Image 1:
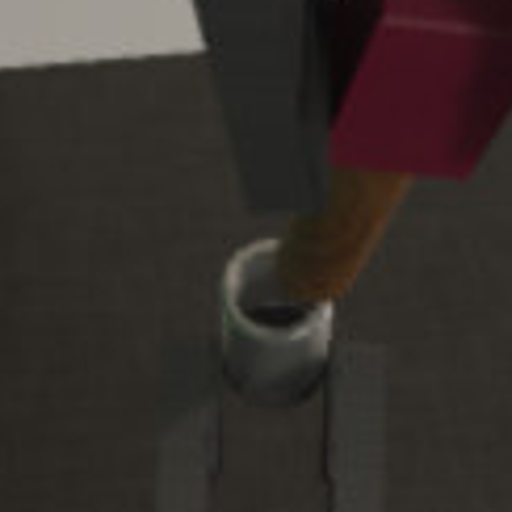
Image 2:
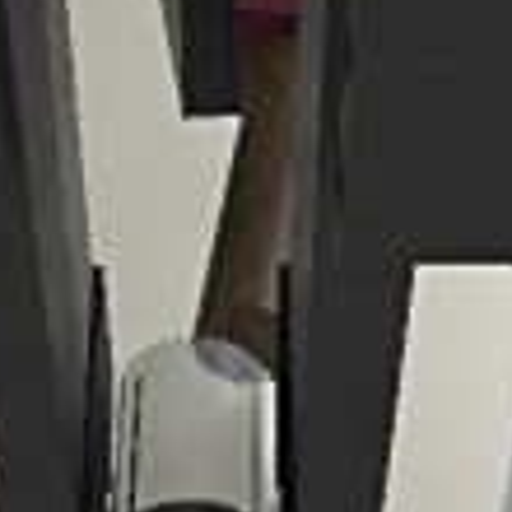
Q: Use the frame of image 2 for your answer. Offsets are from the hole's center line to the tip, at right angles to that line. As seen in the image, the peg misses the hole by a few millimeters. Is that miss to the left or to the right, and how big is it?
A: To the right, 4 mm
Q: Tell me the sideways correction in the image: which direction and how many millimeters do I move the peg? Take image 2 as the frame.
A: Left, 4 mm
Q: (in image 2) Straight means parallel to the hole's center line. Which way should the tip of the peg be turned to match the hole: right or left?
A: Right
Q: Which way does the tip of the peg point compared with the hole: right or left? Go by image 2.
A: Left
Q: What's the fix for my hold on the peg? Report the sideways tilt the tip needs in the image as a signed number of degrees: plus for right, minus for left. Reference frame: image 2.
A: 8°
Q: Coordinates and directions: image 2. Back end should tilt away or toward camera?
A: away
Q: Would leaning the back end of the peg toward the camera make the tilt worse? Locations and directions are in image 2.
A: Yes
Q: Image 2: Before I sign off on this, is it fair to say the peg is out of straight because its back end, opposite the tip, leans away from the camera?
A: No
